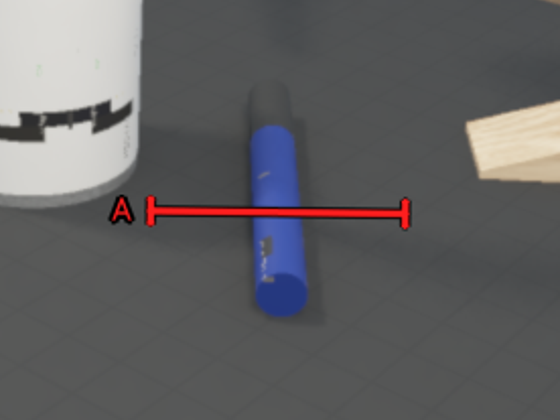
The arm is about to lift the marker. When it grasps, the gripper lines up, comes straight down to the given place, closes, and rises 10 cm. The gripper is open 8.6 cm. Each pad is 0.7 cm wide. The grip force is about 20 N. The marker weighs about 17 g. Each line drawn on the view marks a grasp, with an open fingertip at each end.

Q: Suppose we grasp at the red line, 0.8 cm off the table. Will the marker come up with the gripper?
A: Yes
